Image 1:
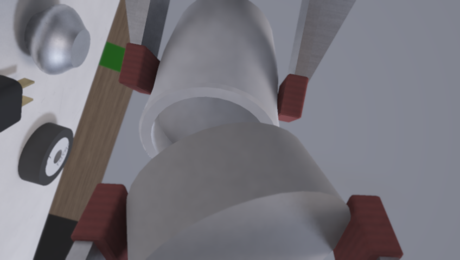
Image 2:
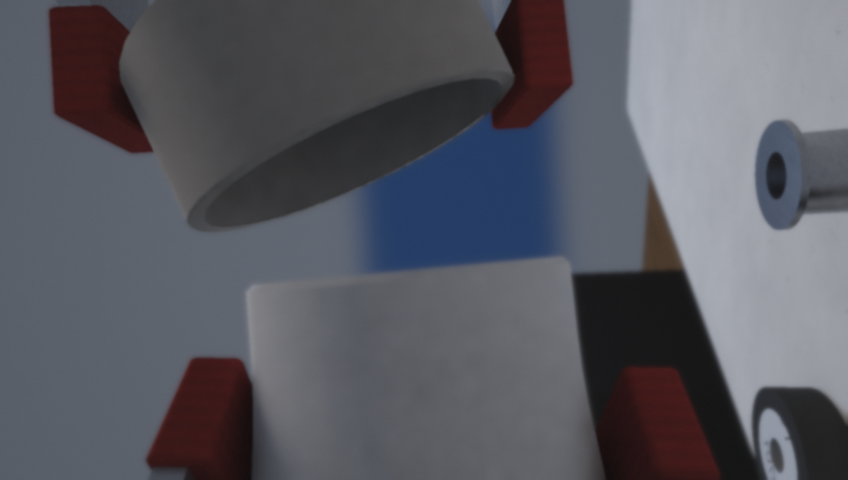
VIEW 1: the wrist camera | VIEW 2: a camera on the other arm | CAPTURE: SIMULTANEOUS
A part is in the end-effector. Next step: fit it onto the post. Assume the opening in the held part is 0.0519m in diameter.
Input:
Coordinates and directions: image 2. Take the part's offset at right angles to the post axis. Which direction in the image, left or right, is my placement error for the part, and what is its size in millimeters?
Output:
Left, 6 mm

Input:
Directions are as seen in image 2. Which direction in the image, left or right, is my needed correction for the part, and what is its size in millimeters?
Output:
Right, 6 mm

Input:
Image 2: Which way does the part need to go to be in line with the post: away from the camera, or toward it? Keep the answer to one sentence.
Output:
It needs to go toward the camera.

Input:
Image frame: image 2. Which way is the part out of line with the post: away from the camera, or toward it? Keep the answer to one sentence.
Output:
It is out of line away from the camera.

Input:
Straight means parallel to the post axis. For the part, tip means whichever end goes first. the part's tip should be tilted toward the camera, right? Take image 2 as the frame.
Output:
yes

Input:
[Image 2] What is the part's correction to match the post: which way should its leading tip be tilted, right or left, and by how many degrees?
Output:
Left, 20.1 degrees

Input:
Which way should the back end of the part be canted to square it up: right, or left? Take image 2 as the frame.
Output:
It should be canted right.
